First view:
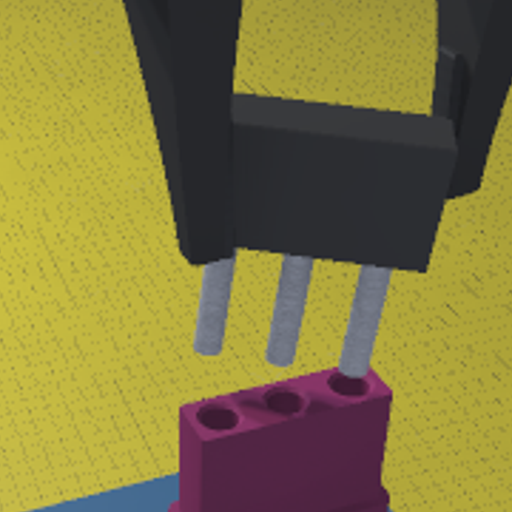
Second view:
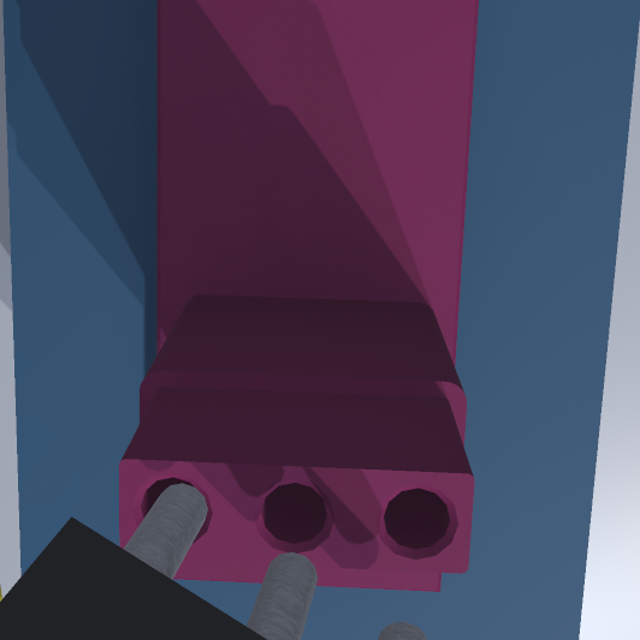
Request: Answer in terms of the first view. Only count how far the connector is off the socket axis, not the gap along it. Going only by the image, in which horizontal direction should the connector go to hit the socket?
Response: Rightward

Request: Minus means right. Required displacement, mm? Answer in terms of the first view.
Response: -1.6 mm

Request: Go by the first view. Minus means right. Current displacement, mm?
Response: 1.6 mm

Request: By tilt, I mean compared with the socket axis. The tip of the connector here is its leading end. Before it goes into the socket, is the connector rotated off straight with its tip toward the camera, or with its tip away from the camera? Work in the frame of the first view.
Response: It's rotated with its tip toward the camera.

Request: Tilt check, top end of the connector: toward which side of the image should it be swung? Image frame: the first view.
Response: Left

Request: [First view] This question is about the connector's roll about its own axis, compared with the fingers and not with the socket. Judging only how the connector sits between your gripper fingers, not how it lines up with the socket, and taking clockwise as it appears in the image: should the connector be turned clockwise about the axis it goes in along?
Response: No

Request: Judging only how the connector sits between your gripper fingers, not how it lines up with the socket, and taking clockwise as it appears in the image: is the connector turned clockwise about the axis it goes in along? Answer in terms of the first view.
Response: Yes

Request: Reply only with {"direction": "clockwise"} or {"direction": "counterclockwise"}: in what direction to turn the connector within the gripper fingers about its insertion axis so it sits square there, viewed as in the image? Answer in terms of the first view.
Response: {"direction": "counterclockwise"}

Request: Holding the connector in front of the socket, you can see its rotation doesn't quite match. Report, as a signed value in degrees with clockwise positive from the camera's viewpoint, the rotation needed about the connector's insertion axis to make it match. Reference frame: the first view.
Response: -29 degrees

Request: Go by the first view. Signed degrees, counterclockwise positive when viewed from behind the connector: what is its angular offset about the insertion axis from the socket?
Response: -29

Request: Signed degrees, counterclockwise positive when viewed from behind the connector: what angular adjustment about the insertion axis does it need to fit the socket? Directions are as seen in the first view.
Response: +29

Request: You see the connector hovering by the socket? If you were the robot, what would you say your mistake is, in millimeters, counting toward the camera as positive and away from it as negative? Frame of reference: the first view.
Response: -2.6 mm
